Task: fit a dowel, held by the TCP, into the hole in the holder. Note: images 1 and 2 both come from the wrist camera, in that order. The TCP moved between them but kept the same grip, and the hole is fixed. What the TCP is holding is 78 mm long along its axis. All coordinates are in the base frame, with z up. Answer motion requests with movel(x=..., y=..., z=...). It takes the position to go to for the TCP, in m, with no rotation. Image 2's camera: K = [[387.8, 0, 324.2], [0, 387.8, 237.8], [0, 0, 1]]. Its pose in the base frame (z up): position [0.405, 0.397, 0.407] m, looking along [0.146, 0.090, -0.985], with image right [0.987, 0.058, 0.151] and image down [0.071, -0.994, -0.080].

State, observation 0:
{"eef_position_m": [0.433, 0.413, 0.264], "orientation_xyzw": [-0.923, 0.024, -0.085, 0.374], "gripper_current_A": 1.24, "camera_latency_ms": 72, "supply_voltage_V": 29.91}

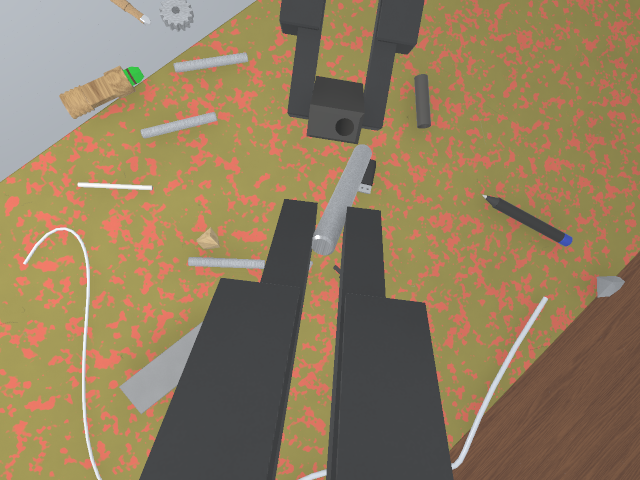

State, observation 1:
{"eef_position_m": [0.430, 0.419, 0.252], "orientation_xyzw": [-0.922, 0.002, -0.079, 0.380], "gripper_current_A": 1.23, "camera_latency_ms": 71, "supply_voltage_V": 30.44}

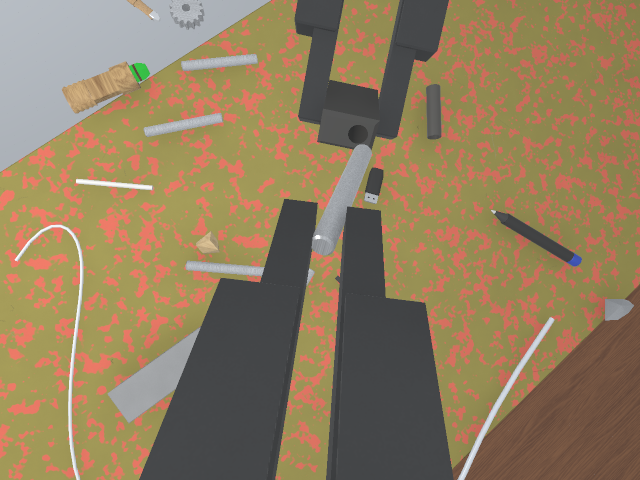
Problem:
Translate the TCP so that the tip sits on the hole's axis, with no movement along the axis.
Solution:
movel(x=0.427, y=0.420, z=0.252)
